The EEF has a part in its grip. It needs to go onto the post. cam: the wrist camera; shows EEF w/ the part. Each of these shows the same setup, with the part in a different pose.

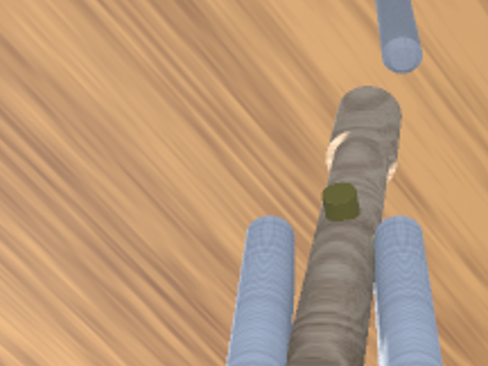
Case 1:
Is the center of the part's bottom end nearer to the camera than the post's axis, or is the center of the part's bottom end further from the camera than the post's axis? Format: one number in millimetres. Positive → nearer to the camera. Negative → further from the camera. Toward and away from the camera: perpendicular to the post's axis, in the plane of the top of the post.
-11
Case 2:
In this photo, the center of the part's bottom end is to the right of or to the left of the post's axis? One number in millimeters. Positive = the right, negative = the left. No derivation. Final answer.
-8
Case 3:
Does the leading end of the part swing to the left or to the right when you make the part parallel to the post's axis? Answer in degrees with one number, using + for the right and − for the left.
-7.6
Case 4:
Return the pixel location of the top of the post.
(402, 59)

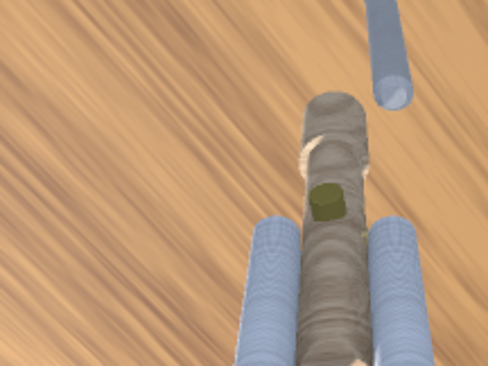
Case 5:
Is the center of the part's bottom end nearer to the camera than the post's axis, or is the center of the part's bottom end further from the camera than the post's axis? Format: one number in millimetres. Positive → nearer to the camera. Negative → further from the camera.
-4
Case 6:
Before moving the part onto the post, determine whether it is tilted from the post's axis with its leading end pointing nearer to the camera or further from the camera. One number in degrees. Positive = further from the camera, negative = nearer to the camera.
1.5
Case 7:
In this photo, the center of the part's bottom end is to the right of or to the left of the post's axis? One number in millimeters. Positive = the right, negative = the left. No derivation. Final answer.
-13
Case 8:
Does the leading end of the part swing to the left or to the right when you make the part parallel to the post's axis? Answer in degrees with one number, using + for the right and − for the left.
0.1
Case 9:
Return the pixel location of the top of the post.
(394, 96)

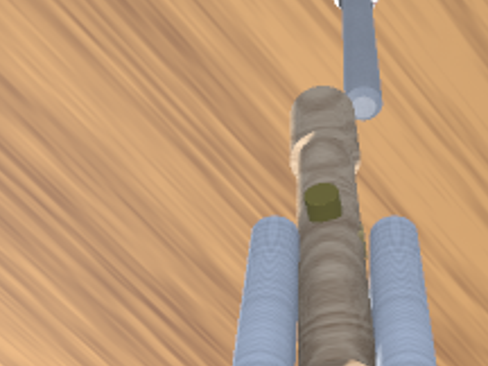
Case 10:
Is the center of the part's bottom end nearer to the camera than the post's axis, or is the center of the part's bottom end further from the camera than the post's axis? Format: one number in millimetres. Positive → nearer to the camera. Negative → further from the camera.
3
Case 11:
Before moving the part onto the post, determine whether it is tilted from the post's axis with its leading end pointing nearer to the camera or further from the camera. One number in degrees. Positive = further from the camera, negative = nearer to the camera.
-0.1
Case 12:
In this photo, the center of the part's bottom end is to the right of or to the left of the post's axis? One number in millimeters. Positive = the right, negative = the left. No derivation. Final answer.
-9
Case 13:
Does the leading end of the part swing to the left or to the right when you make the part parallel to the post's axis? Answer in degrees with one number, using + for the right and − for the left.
2.6
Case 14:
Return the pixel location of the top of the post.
(363, 107)

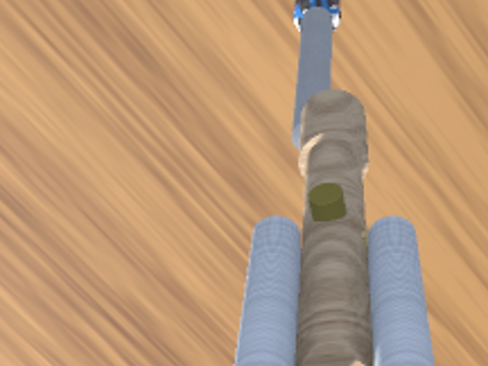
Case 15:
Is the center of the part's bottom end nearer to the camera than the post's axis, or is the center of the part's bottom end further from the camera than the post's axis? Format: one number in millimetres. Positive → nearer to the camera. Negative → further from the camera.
7
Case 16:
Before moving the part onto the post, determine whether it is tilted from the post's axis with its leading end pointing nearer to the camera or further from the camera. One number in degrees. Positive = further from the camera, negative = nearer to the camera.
1.0
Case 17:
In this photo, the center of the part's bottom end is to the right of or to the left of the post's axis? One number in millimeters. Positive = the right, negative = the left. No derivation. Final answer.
5
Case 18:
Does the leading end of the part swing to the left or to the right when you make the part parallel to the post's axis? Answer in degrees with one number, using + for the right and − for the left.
0.1
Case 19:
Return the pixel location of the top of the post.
(311, 141)

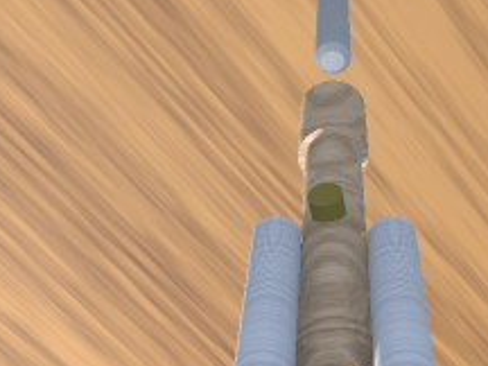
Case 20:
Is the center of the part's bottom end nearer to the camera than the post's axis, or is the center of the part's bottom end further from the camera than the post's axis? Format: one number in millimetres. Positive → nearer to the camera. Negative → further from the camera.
0
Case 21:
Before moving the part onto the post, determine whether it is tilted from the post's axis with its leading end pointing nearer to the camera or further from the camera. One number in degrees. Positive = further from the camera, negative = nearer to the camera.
0.0
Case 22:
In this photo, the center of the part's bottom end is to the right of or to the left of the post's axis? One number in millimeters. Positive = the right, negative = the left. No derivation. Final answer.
0
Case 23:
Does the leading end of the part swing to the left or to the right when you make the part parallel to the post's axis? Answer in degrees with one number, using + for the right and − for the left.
0.3
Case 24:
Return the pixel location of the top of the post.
(332, 61)

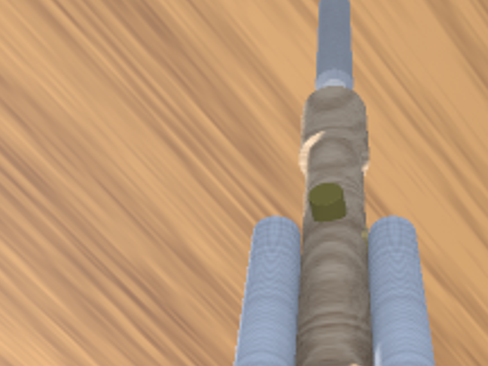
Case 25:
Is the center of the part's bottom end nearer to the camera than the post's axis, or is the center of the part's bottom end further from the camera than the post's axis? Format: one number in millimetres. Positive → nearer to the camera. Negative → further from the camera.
0
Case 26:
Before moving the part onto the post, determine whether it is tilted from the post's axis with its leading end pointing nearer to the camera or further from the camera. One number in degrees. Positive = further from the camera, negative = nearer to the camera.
0.0
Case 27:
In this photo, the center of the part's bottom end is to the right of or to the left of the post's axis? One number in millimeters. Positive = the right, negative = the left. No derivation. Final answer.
0
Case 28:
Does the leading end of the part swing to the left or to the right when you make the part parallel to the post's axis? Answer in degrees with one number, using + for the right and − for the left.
0.0
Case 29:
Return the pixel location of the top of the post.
(334, 89)
